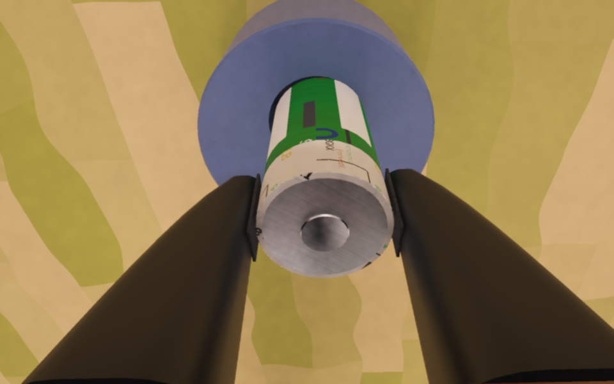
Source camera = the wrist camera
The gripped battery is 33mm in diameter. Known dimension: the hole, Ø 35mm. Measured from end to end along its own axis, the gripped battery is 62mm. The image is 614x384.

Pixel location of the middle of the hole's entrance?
(316, 123)
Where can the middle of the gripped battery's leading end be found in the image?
(319, 121)
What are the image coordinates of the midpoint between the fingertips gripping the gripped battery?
(322, 185)
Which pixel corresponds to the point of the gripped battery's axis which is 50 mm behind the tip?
(323, 203)
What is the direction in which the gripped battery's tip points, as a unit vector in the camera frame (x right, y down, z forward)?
[0.01, -0.57, 0.82]
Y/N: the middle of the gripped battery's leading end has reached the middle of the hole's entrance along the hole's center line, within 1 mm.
Yes
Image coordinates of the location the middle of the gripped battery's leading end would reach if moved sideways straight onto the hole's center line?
(316, 123)
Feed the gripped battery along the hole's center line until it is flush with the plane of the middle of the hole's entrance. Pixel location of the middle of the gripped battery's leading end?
(319, 121)
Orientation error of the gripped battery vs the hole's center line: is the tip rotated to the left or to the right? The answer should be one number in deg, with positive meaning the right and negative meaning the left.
0
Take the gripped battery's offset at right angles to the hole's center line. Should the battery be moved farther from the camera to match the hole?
Yes
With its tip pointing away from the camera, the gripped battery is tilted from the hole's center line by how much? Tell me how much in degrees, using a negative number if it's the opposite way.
+1
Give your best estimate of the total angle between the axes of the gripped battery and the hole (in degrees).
1 deg
